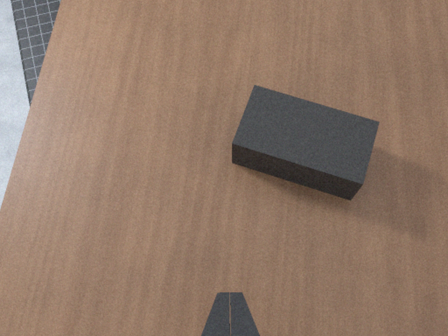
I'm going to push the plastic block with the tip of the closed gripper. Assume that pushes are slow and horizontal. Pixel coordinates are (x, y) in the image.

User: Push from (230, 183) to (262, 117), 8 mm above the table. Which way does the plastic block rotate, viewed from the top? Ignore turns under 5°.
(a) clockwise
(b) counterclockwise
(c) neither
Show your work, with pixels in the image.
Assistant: In the image, it goes mostly up.
The center of mass is at (302, 143). Projected to the push's height, it's at (301, 147).
The push's line passes left of the center of mass.
Pushing up, left of the center of mass, turns it clockwise.
Answer: a
